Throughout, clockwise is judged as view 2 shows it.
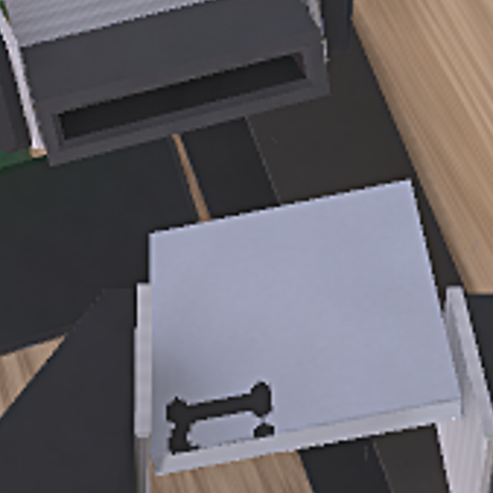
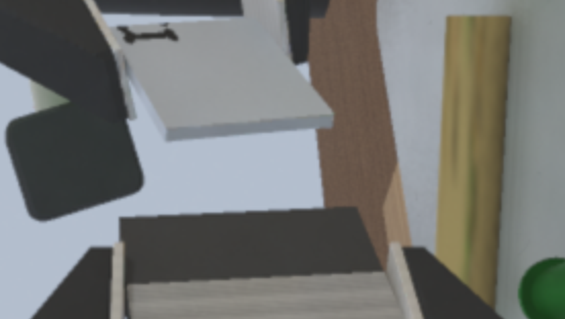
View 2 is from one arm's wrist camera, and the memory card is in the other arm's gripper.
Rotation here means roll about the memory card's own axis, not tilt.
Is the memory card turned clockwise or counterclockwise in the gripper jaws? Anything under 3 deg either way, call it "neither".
Clockwise
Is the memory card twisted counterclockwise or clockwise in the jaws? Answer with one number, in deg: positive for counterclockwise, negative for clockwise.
-14.6
